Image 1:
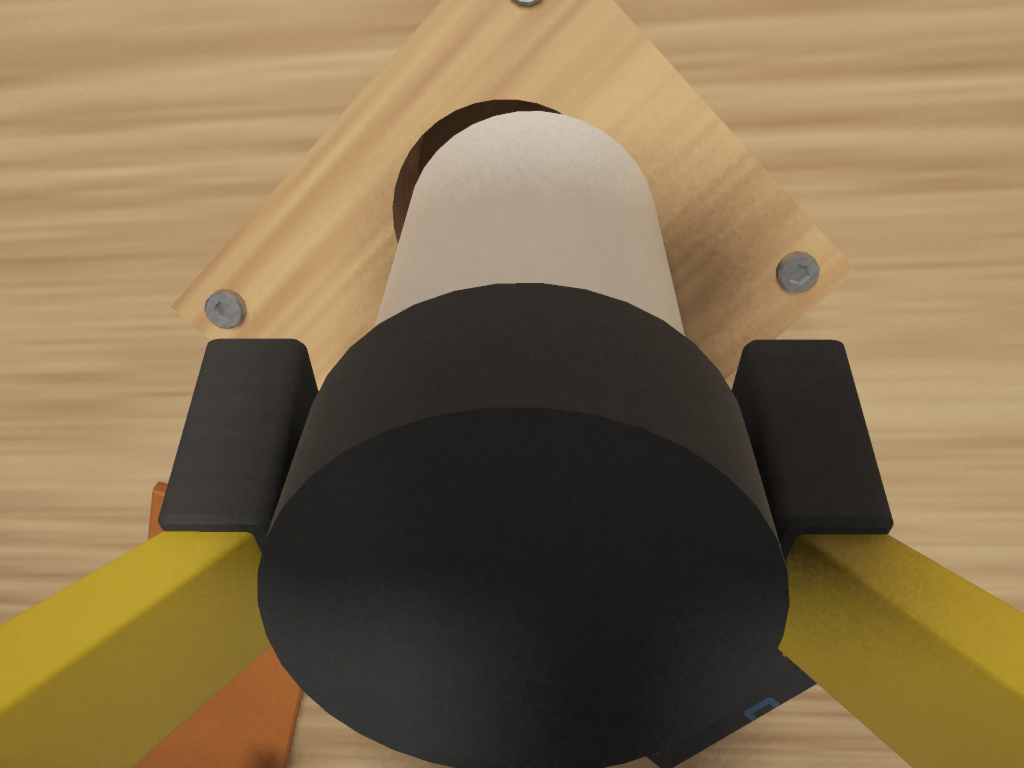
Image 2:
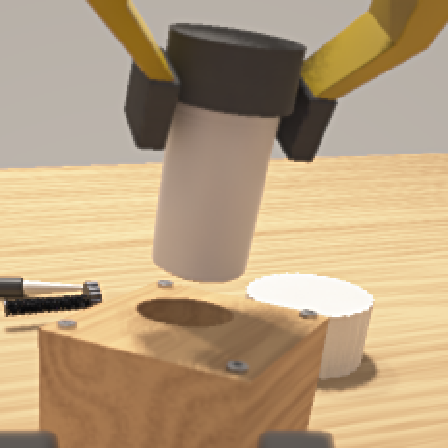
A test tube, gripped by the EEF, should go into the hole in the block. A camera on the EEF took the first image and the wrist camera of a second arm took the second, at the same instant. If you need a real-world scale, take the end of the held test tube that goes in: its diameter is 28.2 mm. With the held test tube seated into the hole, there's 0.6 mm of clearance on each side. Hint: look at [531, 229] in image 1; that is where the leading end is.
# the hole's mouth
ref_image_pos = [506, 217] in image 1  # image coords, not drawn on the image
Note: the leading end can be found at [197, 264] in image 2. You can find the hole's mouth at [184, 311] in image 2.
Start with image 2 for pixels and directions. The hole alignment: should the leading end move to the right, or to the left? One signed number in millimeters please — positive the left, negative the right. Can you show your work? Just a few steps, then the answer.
Leading end at [197, 264], hole at [184, 311]
Gap along the axis ≈ 13.3 mm
Pushed straight in, it lands at [193, 309]
Its miss has a component of 8.2 px to the right
Scale that way ≈ 3.32 px/mm
Offset = 8.2 / 3.32 = 2.5 mm
So: 2.5
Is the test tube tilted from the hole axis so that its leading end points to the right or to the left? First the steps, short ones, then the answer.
Leading end at [197, 264]
50 mm back along its center line: [231, 73]
If it were straight, that would be at [218, 69]
The difference has a component of 13.2 px to the right
At about 3.93 px/mm, that's 13.2 / 3.93 = 3.4 mm
Its back end leans asin(3.4 / 50) = 4° that way, so its leading end points to the left
So: left
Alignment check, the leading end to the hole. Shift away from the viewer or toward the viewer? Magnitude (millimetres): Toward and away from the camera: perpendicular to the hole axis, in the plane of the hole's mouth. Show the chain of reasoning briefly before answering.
Image 2: leading end at [197, 264], hole at [184, 311]
Image 1: leading end at [531, 229], hole at [506, 217]
Let g be the gap along the axis, d the offset away from image 2's camera, and s the offset to the right in image 2
s ≈ 2.5 mm
In image 2 it looks 13.7 mm out along the axis: 0.96 g + 0.28 d = 13.7
In image 1 it looks 0.9 mm out along the axis: 0.26 g - 0.95 d + 0.19 s = 0.9
Solving: g = 13.3 mm, d = 3.2 mm
So: toward, 3.2 mm
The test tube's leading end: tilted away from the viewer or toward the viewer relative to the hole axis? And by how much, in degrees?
away, 9°
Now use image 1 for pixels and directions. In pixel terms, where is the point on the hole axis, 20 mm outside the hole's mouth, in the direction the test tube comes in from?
[498, 265]
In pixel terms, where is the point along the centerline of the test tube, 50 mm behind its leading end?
[523, 533]
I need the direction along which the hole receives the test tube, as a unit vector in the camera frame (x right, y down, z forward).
[0.04, -0.42, 0.91]
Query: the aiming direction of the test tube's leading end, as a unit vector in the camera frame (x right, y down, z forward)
[0.03, -0.57, 0.82]
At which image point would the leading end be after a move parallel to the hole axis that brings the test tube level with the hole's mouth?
[533, 200]
